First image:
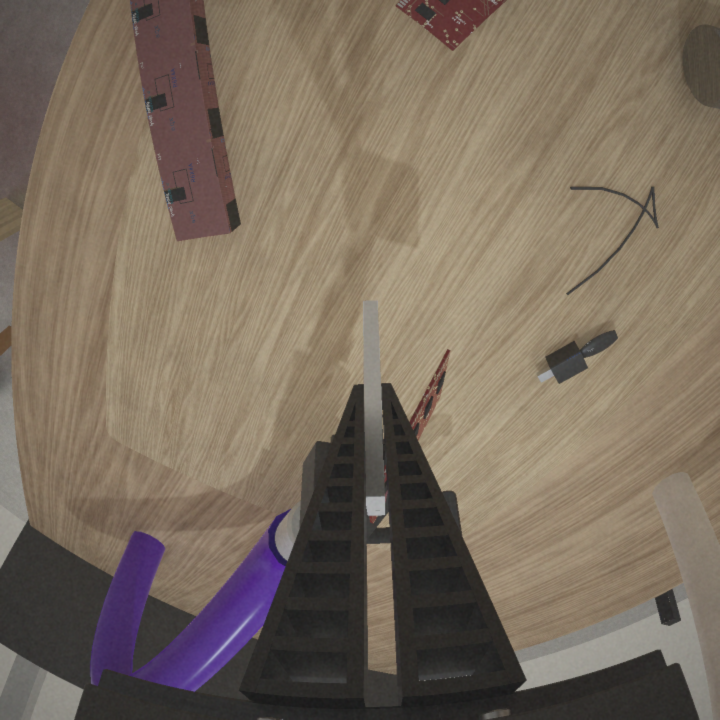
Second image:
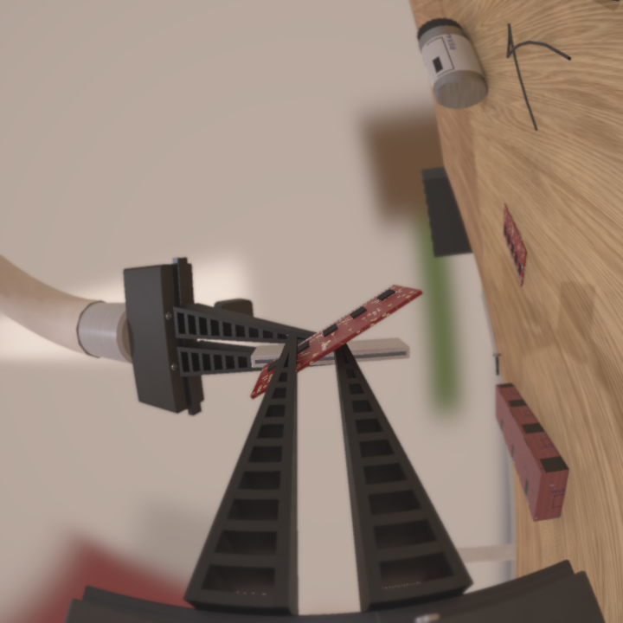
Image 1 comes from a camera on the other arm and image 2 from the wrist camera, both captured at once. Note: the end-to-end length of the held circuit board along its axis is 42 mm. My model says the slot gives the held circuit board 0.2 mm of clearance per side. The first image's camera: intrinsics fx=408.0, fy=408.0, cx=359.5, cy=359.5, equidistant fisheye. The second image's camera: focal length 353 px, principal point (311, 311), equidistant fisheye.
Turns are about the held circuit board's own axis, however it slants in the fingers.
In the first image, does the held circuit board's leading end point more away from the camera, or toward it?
Toward
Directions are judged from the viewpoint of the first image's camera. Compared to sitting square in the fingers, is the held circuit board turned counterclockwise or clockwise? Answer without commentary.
Clockwise
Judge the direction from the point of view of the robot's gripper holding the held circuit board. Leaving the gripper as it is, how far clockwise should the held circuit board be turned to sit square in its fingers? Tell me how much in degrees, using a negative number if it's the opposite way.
29
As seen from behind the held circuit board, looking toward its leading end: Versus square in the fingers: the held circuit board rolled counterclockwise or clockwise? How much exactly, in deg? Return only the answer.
Counterclockwise, 29 deg
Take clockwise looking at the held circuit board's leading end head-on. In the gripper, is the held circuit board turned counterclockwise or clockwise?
Clockwise
